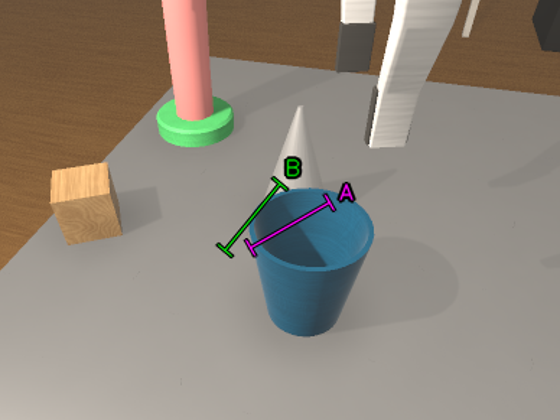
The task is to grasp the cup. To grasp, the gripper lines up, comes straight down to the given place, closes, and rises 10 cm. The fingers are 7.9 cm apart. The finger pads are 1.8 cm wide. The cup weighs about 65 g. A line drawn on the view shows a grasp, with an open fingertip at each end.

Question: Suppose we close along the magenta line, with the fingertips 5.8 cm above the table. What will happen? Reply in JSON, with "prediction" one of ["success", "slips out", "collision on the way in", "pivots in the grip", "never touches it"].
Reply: {"prediction": "collision on the way in"}
